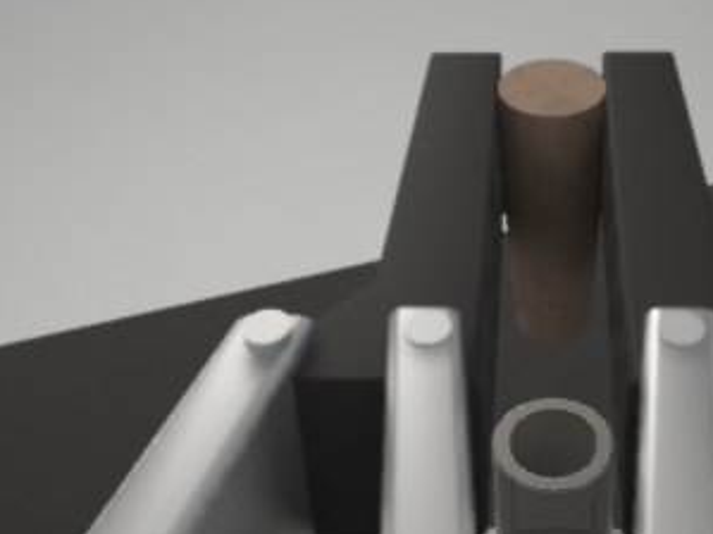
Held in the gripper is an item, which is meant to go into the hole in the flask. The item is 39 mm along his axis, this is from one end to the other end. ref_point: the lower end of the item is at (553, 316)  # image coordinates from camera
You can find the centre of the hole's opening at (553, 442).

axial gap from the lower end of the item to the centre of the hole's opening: 25 mm
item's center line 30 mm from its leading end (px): (552, 142)
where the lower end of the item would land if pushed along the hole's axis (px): (554, 442)
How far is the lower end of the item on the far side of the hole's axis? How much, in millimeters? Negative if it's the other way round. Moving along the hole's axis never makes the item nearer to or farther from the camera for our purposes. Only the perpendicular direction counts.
0
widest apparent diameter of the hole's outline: 89 px
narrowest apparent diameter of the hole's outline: 68 px
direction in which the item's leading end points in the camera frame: [0.02, 0.87, 0.49]
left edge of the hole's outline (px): (509, 441)
